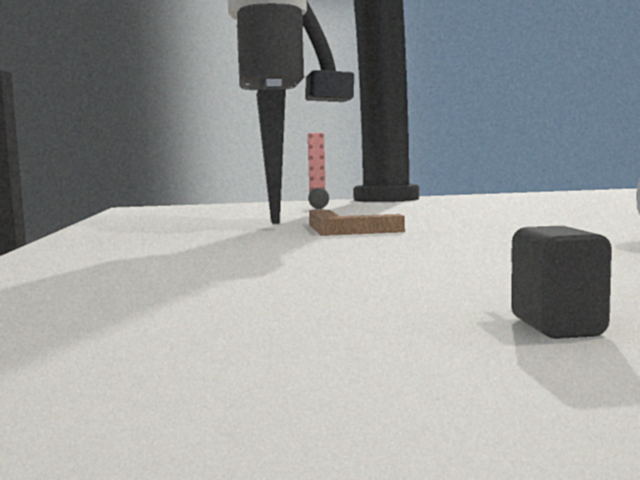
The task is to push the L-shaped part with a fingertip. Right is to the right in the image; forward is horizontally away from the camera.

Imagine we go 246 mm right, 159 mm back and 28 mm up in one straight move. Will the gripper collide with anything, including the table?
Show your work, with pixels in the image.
Path of the gripper's tip: [275, 223] to [626, 197]
Height above the table: 6 mm to 34 mm
After 40 mm, a finger hits the L-shaped part at [316, 215].
Answer: Yes
